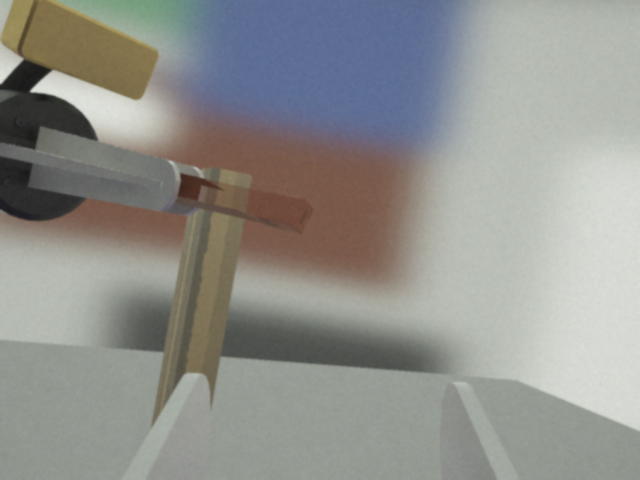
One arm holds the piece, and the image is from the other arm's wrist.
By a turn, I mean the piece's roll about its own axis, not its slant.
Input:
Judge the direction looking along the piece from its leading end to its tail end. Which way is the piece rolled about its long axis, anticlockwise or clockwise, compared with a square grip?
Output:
clockwise
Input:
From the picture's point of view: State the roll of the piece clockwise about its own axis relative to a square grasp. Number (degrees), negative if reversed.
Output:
22
